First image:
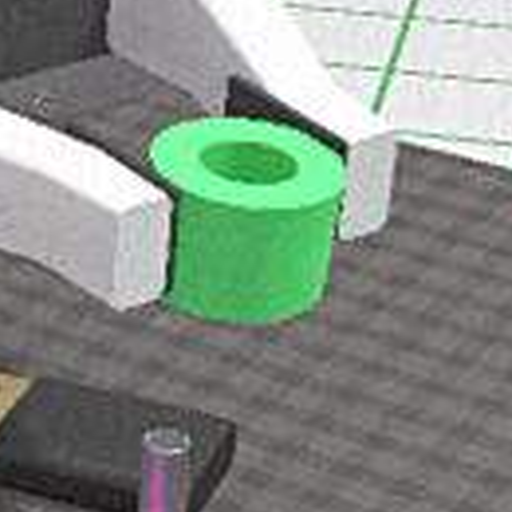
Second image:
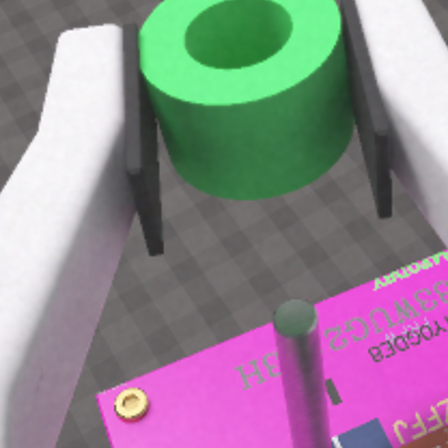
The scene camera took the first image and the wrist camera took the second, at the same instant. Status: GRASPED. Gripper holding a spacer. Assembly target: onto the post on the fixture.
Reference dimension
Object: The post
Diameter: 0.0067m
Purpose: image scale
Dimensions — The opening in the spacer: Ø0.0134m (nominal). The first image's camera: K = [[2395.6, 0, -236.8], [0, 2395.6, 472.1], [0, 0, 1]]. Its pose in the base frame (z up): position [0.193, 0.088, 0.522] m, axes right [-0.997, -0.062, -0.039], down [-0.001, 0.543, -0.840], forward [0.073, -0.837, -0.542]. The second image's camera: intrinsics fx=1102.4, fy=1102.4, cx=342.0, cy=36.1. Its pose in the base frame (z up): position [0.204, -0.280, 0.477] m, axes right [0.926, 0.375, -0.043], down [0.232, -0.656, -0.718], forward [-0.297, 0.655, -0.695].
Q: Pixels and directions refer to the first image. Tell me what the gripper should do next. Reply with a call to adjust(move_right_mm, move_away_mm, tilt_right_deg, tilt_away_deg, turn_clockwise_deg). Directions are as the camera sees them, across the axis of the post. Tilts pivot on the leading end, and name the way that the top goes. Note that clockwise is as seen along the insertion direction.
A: adjust(-6.7, 6.9, -5, 1, 0)
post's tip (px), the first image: (167, 439)
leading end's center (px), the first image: (227, 275)
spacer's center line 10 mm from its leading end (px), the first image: (239, 209)
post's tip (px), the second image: (295, 316)
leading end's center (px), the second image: (261, 128)
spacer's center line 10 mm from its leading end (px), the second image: (247, 73)
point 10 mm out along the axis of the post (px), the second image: (289, 277)
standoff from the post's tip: 30.5 mm
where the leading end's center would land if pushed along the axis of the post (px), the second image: (280, 262)
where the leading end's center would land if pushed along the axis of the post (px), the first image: (213, 468)
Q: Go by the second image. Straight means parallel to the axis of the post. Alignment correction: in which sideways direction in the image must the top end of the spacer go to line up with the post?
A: Right
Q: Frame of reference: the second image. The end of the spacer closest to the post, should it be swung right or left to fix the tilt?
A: It should be swung left.
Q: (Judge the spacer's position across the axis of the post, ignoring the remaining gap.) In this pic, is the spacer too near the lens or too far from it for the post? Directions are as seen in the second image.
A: Too far
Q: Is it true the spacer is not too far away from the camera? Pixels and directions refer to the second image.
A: No
